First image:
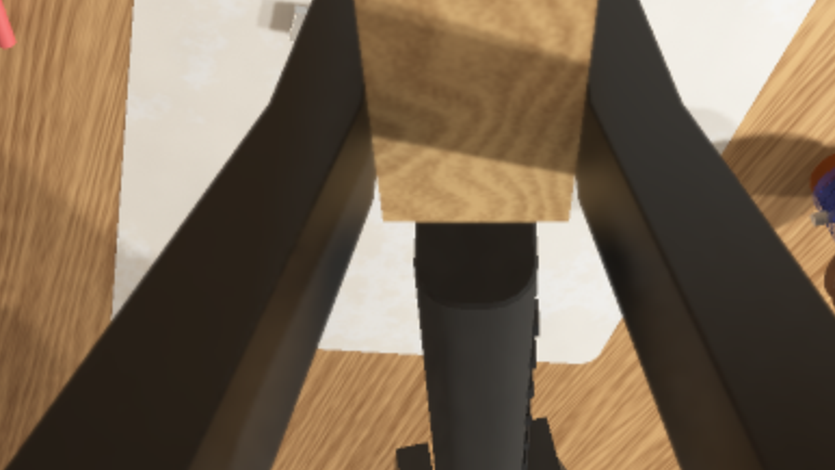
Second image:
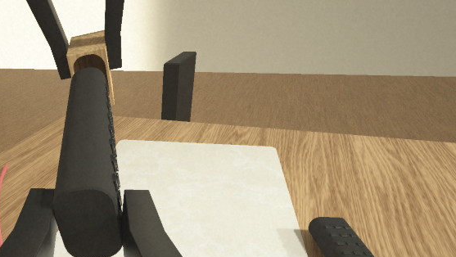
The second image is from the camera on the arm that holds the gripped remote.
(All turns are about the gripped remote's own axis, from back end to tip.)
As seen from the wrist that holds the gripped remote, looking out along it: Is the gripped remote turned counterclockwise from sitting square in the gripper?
yes

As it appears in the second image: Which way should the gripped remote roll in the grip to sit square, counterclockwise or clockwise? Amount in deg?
12° clockwise

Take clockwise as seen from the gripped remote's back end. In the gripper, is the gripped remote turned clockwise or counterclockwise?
counterclockwise

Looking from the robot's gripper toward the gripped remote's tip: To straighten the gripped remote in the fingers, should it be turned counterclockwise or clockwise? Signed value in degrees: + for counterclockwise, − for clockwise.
-12
